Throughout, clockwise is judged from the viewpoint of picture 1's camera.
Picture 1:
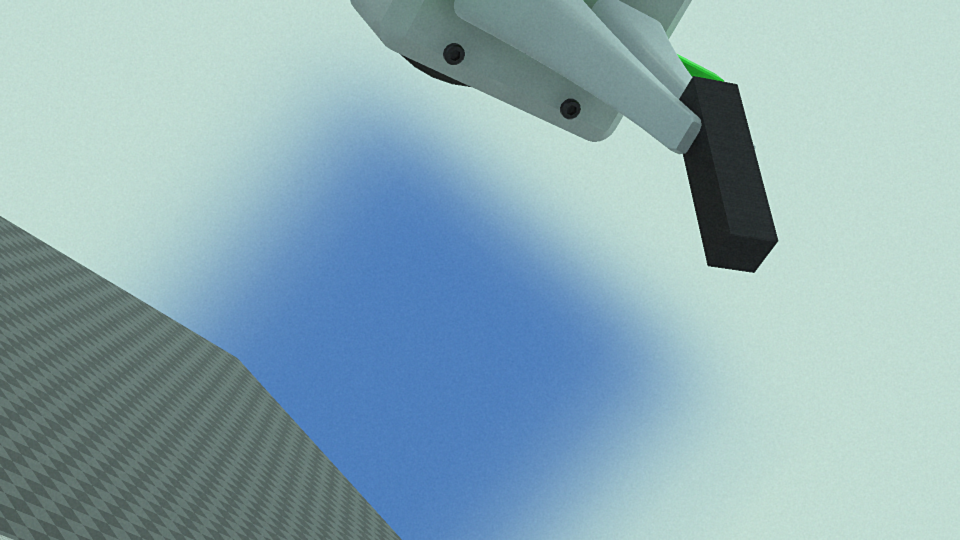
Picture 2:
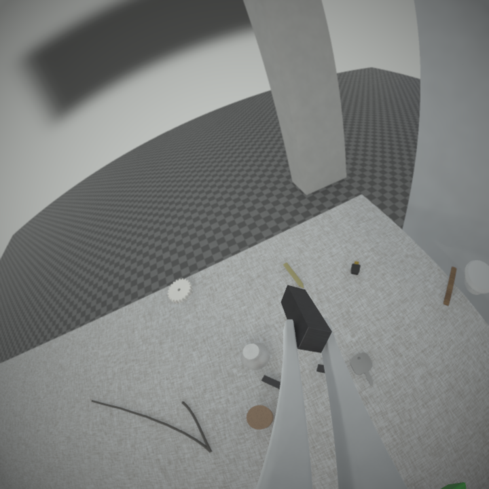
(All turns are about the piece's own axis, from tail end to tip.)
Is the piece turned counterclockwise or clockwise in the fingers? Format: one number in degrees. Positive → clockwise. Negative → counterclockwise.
-17
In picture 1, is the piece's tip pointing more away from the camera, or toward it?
toward
